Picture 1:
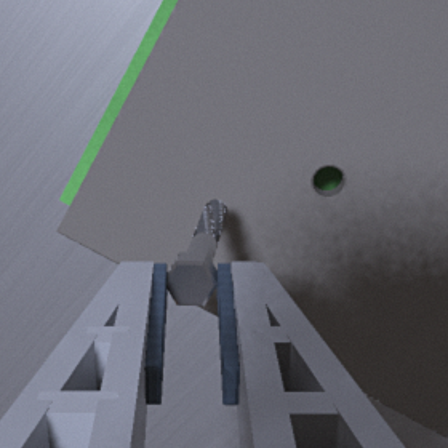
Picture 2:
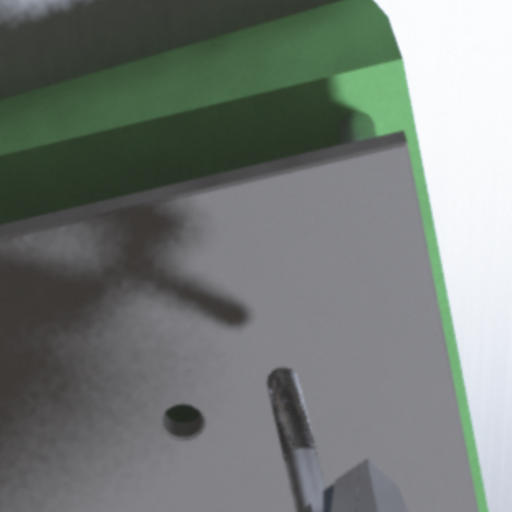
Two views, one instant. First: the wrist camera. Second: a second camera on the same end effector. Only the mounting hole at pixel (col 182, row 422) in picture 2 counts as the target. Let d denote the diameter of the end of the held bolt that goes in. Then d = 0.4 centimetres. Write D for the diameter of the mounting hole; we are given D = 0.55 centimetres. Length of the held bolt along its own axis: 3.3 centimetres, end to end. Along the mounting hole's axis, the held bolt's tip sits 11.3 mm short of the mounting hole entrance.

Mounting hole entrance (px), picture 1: (328, 182)
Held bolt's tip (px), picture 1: (215, 210)
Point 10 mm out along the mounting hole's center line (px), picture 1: (334, 201)
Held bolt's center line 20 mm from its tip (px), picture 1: (201, 251)
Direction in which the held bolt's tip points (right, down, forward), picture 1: [0.14, -0.38, 0.91]
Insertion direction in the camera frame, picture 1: [0.07, -0.43, 0.90]
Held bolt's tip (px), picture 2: (281, 379)
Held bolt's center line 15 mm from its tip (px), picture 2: (299, 449)
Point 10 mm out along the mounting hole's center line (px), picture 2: (181, 466)
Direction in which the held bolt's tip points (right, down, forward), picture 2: [-0.15, -0.55, 0.82]
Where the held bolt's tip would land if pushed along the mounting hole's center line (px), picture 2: (278, 332)
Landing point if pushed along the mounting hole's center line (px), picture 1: (217, 188)

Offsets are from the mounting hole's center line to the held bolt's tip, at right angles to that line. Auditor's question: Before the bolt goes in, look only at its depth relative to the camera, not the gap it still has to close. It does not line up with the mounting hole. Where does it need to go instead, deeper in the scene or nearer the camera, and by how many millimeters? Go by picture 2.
Deeper in the scene, 14.1 mm

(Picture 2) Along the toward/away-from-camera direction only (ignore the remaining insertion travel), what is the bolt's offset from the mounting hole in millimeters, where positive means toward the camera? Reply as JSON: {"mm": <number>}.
{"mm": 14.1}

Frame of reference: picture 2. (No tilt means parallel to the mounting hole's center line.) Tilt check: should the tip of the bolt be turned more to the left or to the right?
right

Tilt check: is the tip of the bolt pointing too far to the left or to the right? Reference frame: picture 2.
left

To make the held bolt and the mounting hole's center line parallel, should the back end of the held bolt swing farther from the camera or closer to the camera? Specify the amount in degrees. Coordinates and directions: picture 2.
1° farther

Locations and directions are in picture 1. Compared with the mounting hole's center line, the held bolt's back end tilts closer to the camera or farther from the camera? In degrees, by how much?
3° closer

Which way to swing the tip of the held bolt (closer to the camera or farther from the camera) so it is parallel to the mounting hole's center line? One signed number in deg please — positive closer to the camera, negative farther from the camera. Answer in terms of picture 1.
3
